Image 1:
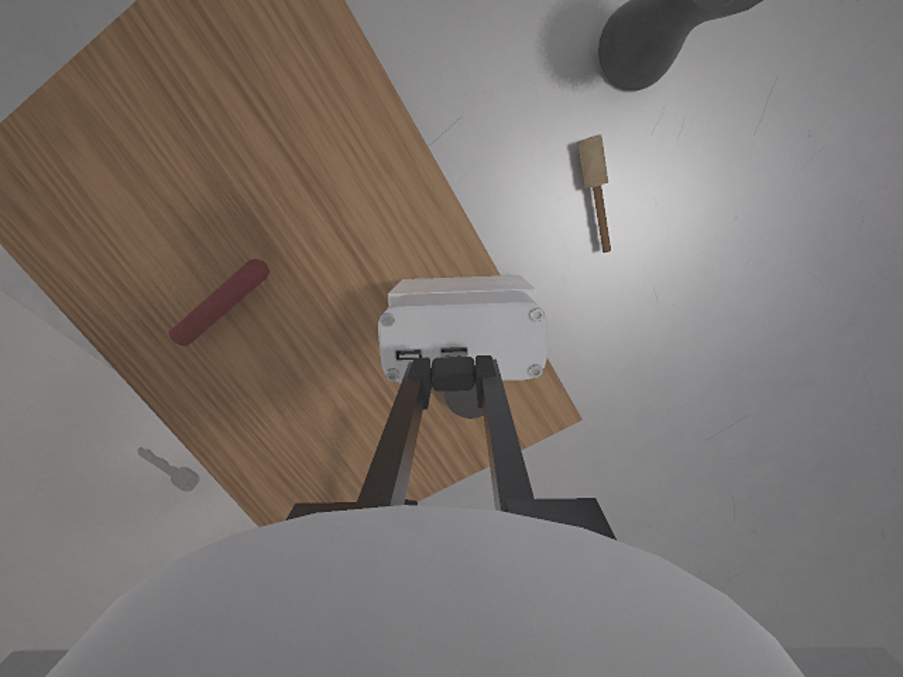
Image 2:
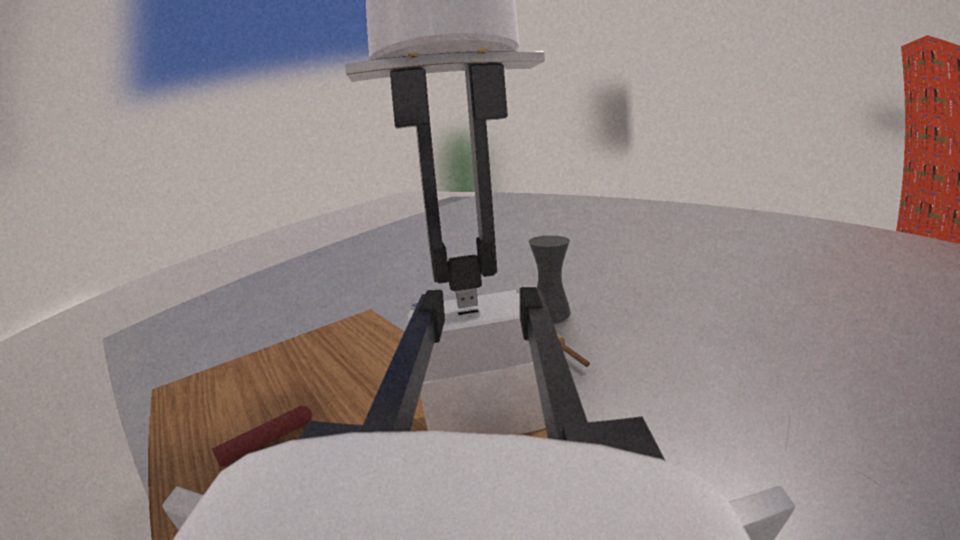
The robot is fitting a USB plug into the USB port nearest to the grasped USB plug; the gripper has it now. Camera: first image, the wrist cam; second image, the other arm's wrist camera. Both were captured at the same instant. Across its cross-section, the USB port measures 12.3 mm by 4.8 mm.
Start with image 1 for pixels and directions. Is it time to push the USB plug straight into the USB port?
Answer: Yes. It's lined up and straight, so push it straight in.
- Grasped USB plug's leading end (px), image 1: (453, 356)
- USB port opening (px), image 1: (453, 353)
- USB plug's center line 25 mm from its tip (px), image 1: (452, 377)
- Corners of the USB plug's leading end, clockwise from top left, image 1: (440, 352), (466, 351), (466, 360), (441, 361)
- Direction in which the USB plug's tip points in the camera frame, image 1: [0.02, -0.29, 0.96]
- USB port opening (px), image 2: (468, 312)
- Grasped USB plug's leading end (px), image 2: (467, 305)
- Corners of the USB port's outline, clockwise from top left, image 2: (457, 312), (477, 309), (479, 312), (458, 315)
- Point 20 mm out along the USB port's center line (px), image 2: (465, 281)
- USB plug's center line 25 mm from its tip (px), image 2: (463, 265)
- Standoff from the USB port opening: 4.3 mm
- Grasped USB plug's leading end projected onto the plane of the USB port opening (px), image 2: (468, 312)
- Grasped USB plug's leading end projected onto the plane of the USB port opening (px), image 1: (453, 353)
